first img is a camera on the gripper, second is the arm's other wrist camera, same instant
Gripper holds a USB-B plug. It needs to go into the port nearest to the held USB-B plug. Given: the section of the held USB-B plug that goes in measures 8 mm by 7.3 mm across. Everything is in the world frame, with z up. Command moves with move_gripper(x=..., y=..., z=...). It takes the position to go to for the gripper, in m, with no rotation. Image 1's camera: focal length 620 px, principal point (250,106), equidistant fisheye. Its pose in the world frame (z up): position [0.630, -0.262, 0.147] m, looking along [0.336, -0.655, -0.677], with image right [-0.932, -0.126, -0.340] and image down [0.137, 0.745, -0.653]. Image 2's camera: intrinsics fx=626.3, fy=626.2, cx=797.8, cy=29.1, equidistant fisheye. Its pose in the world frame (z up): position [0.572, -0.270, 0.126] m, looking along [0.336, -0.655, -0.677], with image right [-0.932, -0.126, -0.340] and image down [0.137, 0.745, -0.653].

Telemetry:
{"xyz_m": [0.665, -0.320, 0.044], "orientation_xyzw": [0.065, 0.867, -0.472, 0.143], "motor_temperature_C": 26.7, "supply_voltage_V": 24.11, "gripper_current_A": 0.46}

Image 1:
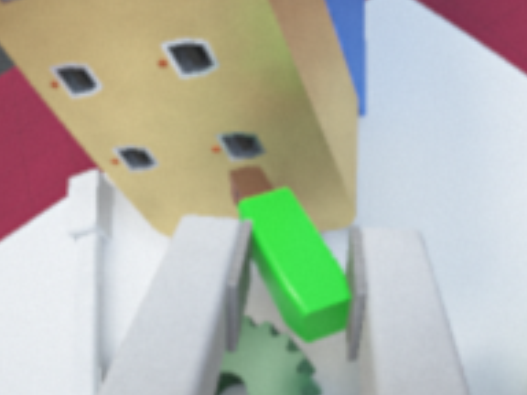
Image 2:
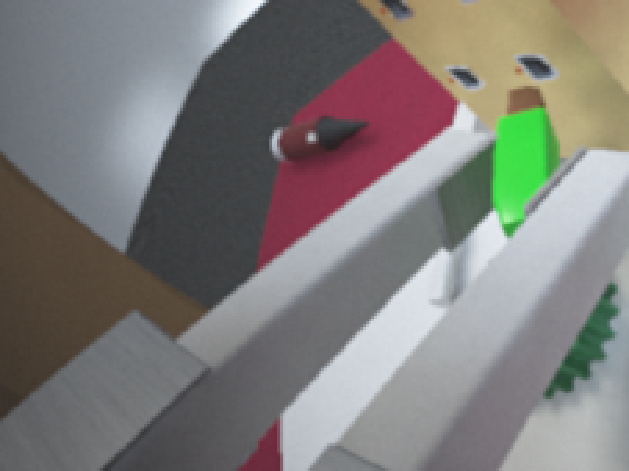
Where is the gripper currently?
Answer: [0.665, -0.320, 0.044]

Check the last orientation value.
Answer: [0.065, 0.867, -0.472, 0.143]

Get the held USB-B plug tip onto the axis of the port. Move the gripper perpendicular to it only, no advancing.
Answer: move_gripper(x=0.667, y=-0.320, z=0.044)
